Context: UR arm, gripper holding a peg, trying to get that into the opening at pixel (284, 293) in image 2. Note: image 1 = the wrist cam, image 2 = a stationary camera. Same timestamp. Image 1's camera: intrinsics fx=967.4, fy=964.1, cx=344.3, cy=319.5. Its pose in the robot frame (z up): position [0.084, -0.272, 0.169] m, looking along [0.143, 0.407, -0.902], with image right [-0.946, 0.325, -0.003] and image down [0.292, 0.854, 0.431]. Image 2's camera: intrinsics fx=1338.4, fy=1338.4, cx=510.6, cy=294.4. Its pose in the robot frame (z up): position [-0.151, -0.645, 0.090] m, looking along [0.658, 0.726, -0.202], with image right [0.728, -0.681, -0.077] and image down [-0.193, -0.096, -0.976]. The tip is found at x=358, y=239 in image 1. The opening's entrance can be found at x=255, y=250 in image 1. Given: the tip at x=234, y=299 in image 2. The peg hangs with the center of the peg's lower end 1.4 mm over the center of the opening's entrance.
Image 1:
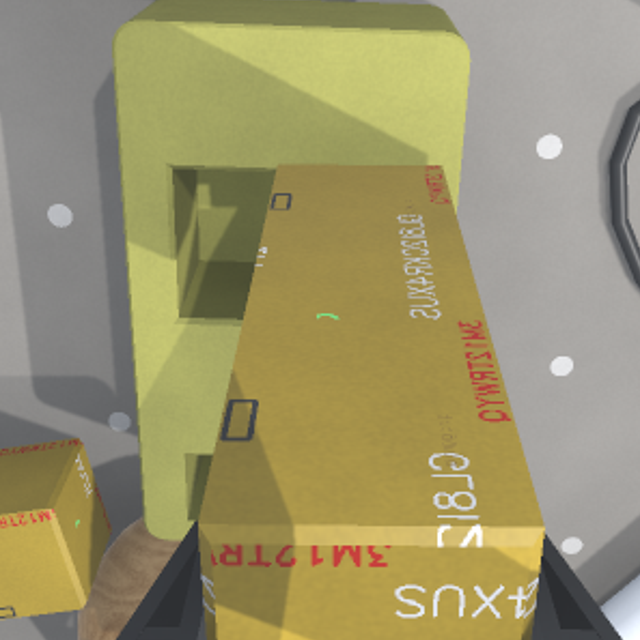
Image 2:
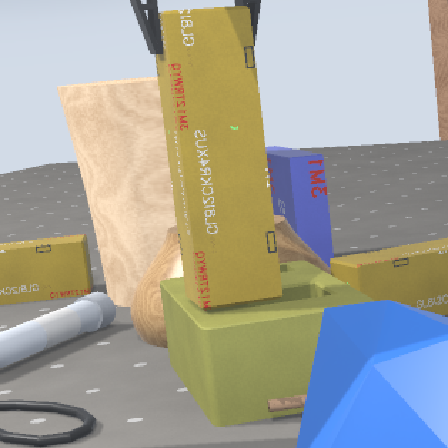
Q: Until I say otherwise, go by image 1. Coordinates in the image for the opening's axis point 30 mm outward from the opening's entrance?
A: x=239, y=316

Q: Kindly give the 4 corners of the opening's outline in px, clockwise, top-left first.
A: x=171, y=169, x=337, y=175, x=332, y=324, x=177, y=319

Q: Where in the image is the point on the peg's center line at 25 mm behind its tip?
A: x=360, y=293

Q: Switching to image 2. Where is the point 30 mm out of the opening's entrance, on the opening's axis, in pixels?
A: x=276, y=216

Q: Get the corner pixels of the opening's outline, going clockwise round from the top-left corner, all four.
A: x=236, y=292, x=314, y=281, x=334, y=293, x=252, y=306

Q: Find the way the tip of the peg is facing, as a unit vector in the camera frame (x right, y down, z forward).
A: [0.08, 0.98, 0.19]

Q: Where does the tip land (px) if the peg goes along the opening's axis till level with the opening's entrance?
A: x=234, y=302

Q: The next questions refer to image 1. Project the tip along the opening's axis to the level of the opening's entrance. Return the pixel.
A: x=358, y=236

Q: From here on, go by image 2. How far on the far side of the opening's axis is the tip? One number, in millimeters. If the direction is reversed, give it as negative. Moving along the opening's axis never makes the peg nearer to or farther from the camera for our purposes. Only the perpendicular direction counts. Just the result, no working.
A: -7.1

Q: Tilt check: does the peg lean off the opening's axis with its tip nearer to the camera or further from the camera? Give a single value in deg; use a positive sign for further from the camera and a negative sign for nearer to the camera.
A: -1

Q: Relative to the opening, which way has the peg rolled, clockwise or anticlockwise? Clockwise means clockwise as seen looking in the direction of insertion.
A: anticlockwise

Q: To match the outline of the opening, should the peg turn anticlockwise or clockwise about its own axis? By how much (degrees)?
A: 2° clockwise

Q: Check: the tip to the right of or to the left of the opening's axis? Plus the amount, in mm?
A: 19.0 mm left

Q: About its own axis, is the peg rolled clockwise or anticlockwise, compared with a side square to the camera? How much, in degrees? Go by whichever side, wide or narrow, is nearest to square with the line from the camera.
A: 11° anticlockwise

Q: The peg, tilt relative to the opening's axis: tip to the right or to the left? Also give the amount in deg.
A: 0°

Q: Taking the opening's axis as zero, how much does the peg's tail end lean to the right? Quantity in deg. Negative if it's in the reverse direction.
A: 0
